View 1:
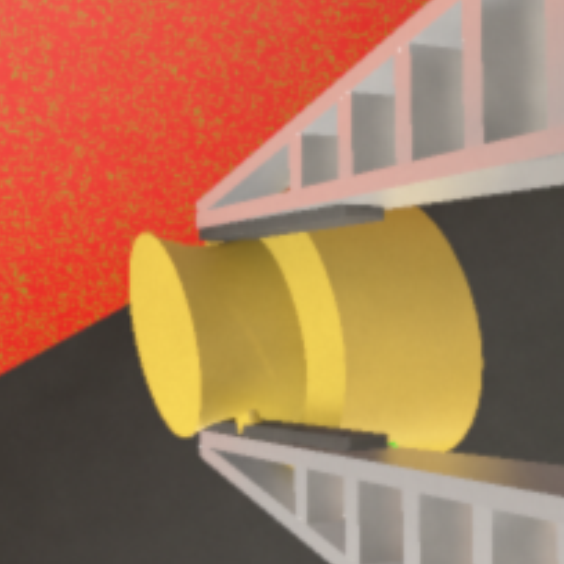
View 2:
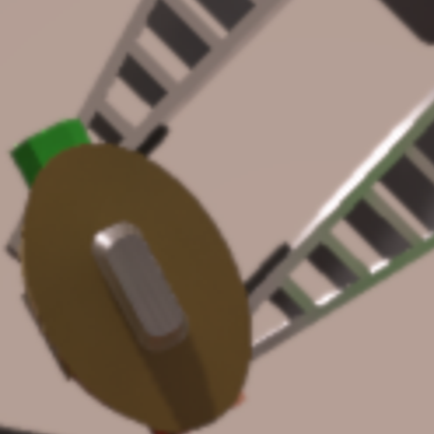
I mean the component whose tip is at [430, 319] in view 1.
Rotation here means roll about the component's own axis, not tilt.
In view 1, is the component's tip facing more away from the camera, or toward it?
Away

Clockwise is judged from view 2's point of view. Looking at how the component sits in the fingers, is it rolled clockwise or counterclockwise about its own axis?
Clockwise

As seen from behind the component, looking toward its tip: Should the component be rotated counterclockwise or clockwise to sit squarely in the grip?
Clockwise

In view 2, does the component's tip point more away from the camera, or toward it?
Toward

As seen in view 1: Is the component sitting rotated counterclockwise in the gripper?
Yes

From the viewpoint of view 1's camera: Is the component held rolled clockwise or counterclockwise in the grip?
Counterclockwise
